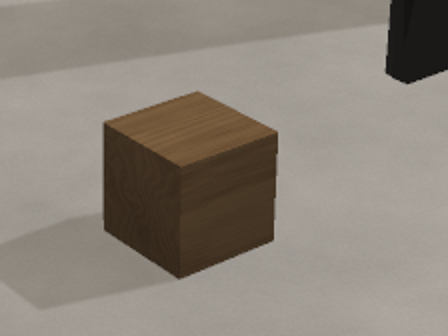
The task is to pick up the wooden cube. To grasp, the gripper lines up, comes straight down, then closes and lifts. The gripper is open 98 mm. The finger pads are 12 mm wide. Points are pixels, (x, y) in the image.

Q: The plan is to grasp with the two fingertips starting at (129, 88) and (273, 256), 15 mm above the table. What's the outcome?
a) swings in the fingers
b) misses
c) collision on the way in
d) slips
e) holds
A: e
